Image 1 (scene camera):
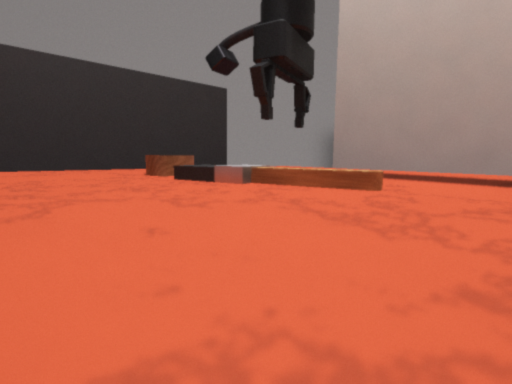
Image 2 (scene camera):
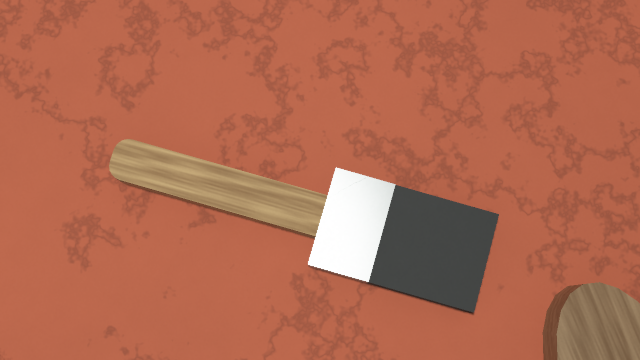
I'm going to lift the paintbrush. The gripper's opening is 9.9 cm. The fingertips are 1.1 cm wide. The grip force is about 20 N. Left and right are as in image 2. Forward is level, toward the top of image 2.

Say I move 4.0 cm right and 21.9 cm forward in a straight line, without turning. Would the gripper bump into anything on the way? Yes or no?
No
